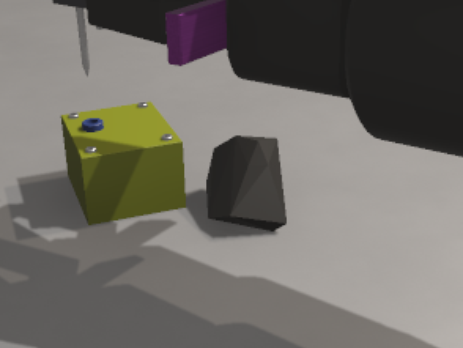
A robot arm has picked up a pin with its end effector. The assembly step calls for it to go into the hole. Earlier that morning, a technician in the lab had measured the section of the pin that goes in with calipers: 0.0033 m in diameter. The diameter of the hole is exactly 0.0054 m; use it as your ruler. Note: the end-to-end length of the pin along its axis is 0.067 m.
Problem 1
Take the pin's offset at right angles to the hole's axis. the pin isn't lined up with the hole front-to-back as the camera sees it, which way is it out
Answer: forward, toward the camera
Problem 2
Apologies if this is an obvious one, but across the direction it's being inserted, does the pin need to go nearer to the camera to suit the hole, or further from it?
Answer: further
